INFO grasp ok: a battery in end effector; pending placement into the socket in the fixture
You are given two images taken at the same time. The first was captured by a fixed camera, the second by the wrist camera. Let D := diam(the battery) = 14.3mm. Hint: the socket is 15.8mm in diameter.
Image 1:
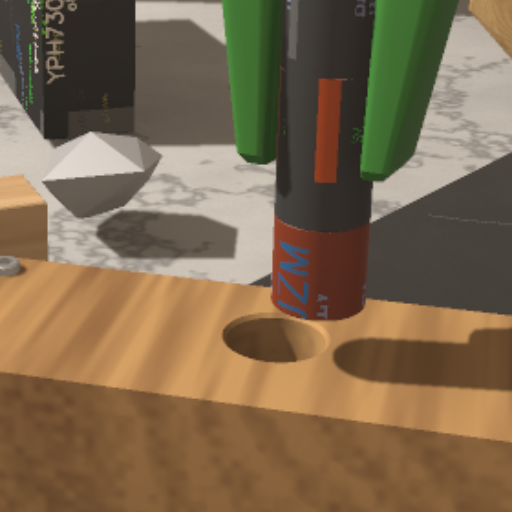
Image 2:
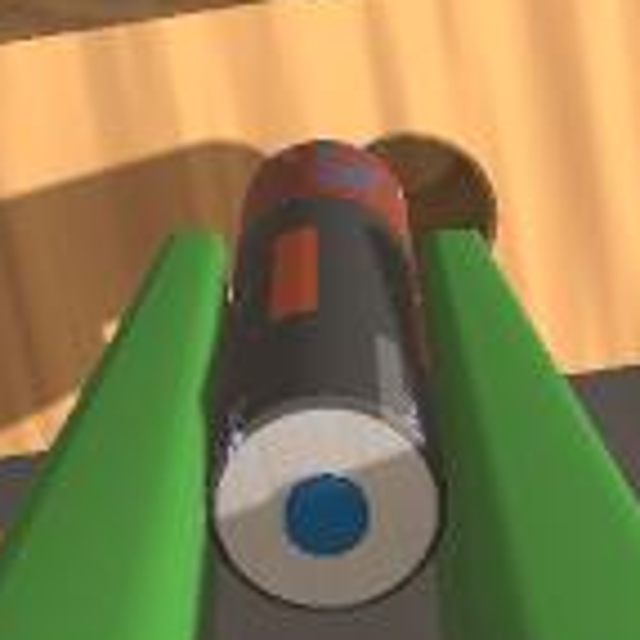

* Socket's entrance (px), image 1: (275, 336)
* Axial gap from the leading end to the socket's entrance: 9.0 mm
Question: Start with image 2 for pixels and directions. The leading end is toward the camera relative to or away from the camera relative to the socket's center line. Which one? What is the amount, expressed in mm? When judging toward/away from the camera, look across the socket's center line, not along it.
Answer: Toward, 3.9 mm
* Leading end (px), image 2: (323, 217)
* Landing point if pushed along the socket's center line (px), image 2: (323, 185)
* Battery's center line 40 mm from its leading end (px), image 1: (331, 46)
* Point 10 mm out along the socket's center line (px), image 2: (411, 258)
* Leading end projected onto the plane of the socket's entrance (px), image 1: (315, 355)
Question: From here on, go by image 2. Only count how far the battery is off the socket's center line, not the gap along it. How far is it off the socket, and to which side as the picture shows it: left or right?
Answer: 7.3 mm to the left
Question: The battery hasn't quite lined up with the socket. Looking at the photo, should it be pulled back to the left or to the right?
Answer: It should be pulled back to the right.
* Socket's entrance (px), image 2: (405, 220)
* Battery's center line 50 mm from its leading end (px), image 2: (326, 510)
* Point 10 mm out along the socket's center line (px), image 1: (278, 278)
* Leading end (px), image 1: (317, 302)
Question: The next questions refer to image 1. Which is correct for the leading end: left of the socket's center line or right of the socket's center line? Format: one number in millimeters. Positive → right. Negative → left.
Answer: 6.3
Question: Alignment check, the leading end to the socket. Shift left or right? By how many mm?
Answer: Left, 6.3 mm
